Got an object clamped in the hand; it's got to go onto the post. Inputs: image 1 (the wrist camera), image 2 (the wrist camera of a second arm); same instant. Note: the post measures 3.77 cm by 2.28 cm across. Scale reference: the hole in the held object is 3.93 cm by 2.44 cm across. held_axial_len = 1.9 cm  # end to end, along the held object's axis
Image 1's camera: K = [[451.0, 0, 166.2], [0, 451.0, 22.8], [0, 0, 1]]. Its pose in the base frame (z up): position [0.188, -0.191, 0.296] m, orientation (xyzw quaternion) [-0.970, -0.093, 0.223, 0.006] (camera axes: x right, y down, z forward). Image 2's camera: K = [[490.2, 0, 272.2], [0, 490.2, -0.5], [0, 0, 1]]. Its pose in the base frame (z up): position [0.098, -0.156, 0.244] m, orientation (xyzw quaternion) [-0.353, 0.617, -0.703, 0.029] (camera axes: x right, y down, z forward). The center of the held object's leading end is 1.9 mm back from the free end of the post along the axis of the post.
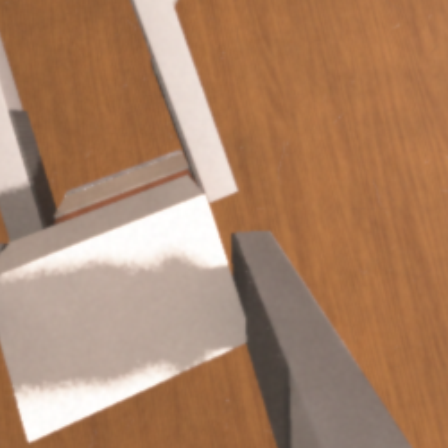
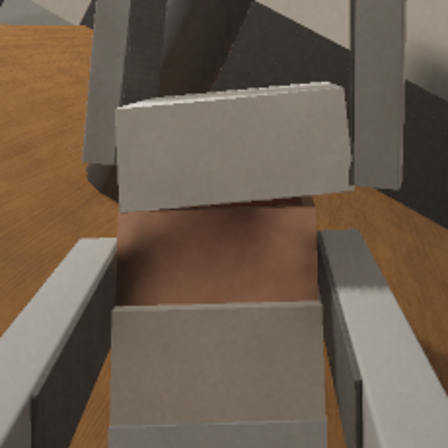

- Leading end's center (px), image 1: (118, 269)
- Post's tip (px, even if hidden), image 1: (136, 259)
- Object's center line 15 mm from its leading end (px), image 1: (120, 300)
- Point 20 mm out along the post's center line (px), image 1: (136, 302)
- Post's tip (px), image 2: (222, 193)
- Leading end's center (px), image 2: (242, 183)
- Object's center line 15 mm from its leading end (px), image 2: (236, 112)
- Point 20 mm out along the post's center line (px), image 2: (221, 98)
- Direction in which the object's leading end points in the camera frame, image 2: [0.09, 0.99, -0.13]
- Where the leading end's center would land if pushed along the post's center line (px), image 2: (242, 192)
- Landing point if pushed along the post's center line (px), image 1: (118, 265)
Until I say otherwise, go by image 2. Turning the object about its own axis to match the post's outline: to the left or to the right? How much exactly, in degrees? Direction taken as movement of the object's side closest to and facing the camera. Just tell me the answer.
Right, 1°
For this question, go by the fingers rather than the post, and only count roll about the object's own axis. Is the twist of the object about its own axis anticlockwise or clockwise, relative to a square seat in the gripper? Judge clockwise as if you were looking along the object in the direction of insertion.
Anticlockwise
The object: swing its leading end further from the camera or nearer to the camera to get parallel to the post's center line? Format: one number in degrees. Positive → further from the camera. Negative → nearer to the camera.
+1
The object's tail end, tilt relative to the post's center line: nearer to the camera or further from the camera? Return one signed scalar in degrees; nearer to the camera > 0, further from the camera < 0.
-1
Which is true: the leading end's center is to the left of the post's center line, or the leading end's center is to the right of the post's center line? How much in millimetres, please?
Right, 4.3 mm
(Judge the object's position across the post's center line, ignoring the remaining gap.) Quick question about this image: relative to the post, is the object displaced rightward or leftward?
It's displaced rightward.
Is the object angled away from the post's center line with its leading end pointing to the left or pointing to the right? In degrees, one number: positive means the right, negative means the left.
+4
